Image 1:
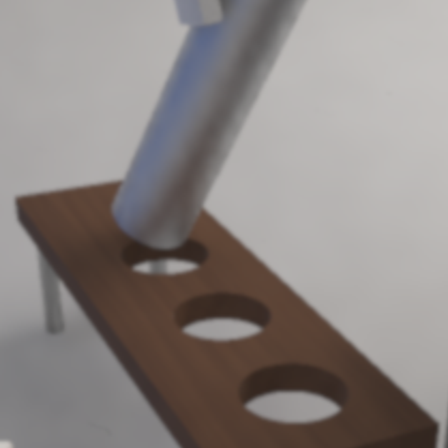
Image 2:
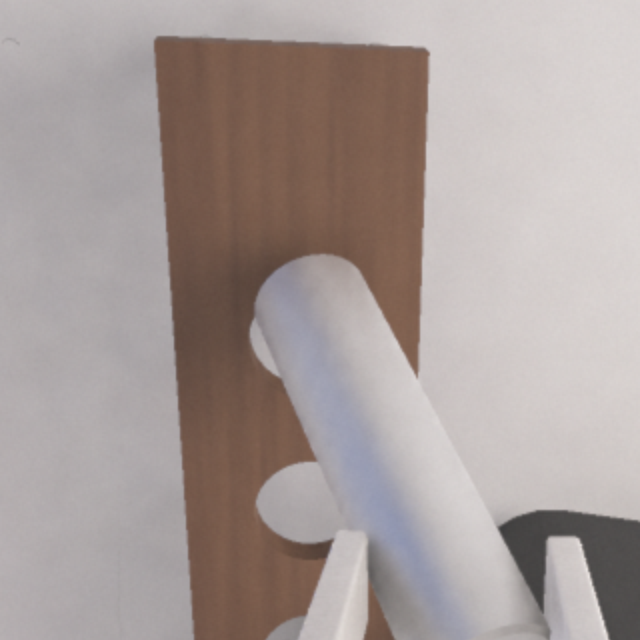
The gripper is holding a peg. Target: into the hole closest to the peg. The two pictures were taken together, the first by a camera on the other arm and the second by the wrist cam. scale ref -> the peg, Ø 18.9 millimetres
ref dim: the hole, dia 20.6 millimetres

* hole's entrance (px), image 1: x=164, y=253
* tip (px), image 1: x=149, y=222
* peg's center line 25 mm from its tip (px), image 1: x=188, y=138
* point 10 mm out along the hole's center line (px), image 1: x=163, y=213
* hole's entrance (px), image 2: x=309, y=343
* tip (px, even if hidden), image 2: x=309, y=298
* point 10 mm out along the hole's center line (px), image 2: x=311, y=364
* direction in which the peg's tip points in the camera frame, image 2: [-0.39, -0.73, 0.57]
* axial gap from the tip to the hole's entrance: 4.1 mm
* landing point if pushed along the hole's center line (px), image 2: x=308, y=290
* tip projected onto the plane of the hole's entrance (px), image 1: x=150, y=238
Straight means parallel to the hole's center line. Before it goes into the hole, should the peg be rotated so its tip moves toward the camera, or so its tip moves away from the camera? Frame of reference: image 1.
It should be rotated so its tip moves toward the camera.
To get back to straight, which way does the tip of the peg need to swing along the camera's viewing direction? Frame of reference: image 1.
Toward the camera
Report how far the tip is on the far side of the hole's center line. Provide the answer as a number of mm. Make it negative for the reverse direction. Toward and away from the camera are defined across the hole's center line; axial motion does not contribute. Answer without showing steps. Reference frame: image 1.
+8.8
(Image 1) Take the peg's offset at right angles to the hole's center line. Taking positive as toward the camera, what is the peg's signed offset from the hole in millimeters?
-8.8 mm
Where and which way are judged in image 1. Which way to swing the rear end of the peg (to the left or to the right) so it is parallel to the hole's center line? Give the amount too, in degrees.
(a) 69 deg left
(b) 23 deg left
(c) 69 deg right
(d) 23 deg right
b
